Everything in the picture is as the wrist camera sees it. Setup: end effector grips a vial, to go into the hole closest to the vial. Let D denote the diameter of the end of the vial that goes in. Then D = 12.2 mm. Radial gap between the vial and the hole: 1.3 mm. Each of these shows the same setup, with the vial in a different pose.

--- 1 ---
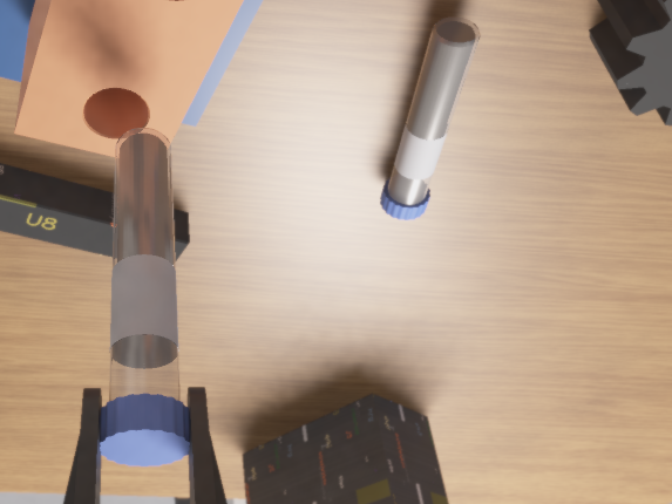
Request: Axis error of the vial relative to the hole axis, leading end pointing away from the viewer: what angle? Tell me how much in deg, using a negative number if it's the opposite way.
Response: 0
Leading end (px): (143, 146)
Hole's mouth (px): (116, 114)

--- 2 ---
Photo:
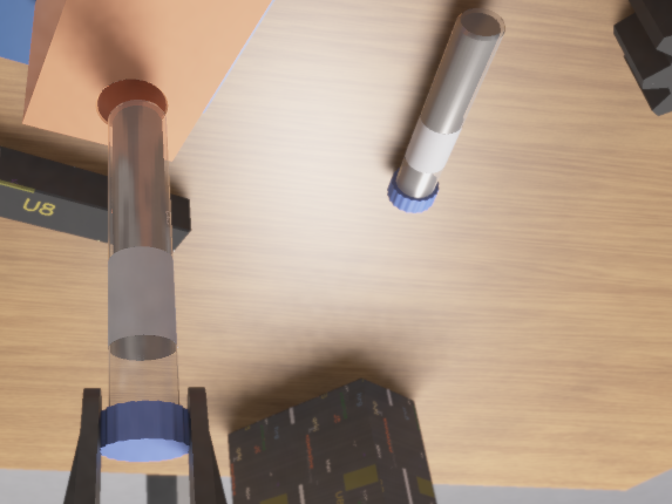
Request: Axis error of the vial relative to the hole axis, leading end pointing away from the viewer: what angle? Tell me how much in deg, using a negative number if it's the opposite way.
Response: -6
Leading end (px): (137, 117)
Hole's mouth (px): (131, 106)

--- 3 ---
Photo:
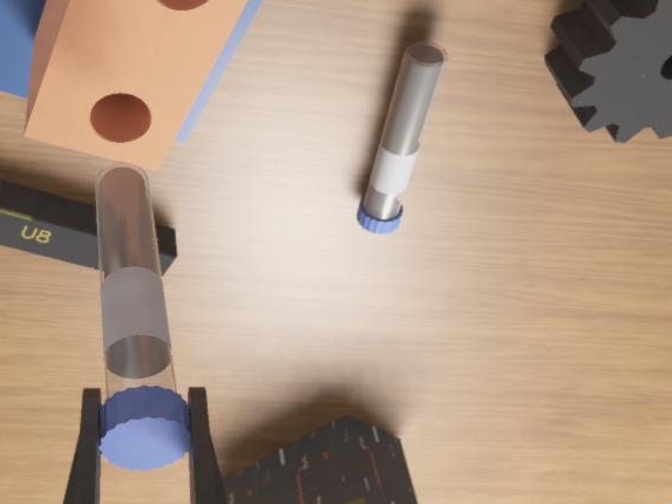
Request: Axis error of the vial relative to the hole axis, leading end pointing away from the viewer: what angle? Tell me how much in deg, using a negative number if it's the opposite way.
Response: 6
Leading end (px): (121, 181)
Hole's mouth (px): (120, 118)

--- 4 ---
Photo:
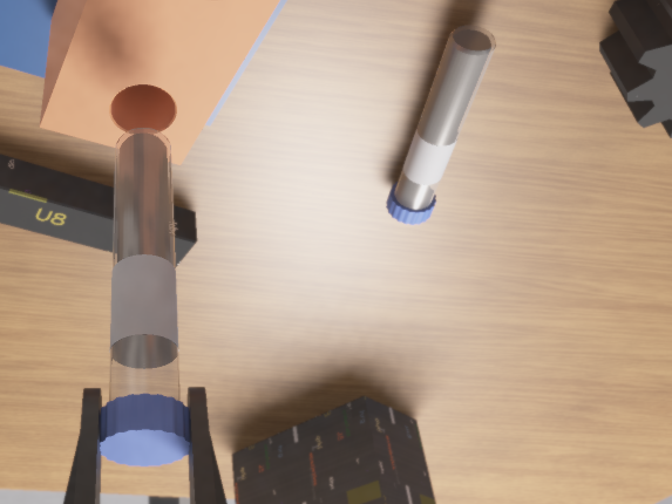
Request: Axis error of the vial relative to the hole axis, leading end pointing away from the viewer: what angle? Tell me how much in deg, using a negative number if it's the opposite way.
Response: 0
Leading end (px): (143, 146)
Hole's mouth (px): (143, 110)

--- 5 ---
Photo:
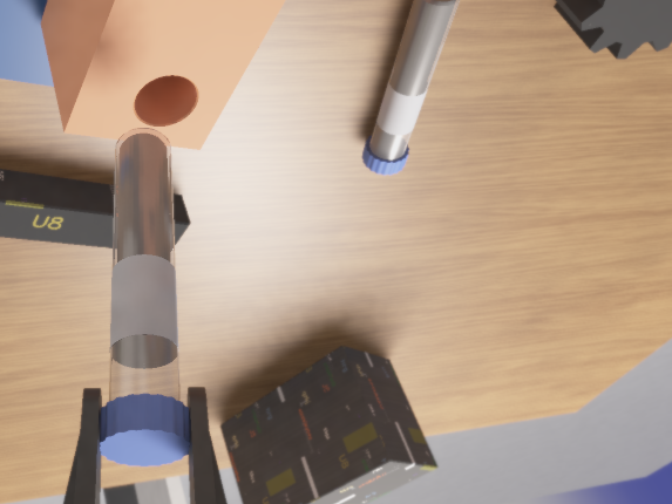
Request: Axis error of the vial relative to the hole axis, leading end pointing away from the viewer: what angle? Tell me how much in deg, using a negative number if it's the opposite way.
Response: 4
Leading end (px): (143, 146)
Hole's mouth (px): (166, 101)
